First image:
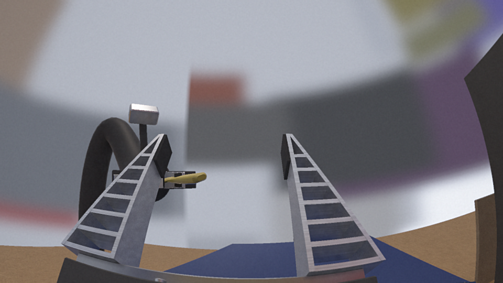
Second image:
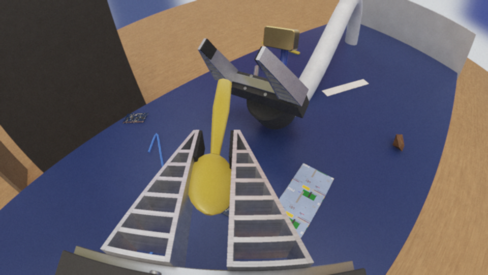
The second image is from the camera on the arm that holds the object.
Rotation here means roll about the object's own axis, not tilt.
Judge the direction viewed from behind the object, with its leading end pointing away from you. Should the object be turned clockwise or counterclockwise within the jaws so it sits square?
Counterclockwise
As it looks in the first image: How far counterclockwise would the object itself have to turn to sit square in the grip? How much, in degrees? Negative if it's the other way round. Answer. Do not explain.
-17.5
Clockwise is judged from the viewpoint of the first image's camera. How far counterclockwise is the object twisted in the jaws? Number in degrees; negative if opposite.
17.5
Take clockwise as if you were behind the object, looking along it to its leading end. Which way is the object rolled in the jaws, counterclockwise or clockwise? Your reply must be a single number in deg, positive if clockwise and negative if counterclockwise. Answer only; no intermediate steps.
17.5
